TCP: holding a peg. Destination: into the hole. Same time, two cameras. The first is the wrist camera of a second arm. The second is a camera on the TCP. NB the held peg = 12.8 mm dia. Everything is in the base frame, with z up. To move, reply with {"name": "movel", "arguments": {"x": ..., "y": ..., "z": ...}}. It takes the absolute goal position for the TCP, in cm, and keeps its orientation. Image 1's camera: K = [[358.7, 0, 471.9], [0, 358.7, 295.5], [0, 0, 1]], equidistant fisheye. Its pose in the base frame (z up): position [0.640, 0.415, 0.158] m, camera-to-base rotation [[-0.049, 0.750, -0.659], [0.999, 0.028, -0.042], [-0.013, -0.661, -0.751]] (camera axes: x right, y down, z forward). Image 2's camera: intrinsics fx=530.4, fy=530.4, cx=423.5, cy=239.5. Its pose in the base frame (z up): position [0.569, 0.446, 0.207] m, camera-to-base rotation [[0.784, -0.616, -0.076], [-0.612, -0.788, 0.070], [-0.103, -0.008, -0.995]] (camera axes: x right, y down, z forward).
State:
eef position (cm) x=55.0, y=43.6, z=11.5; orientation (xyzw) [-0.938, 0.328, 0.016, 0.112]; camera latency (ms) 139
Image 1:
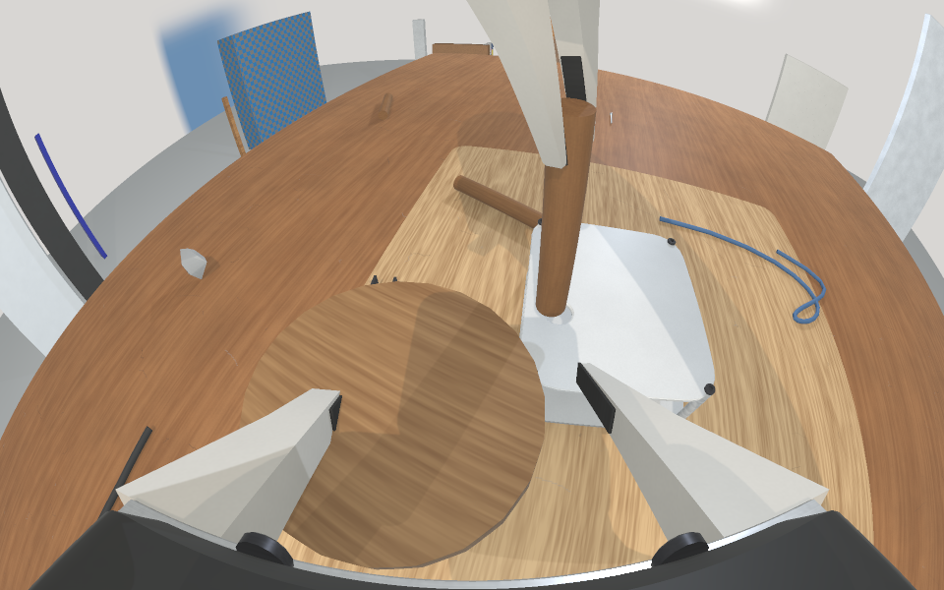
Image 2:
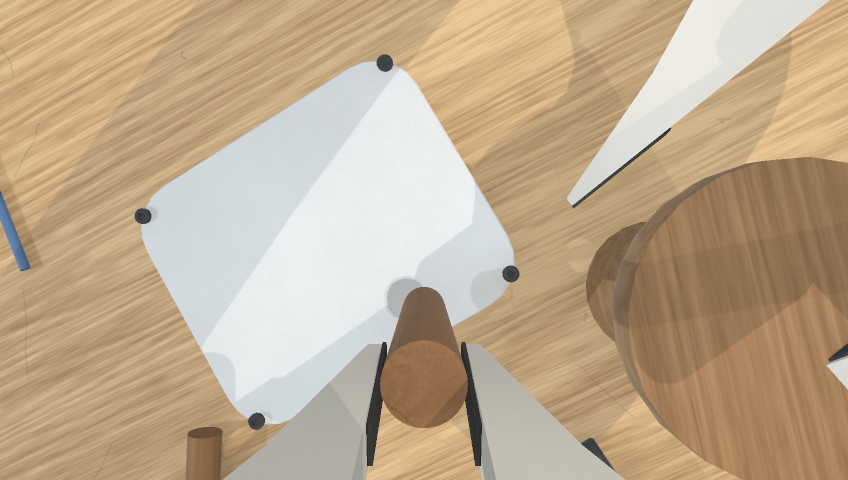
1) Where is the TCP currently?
x=55.0, y=43.6, z=11.5
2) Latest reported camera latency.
139 ms
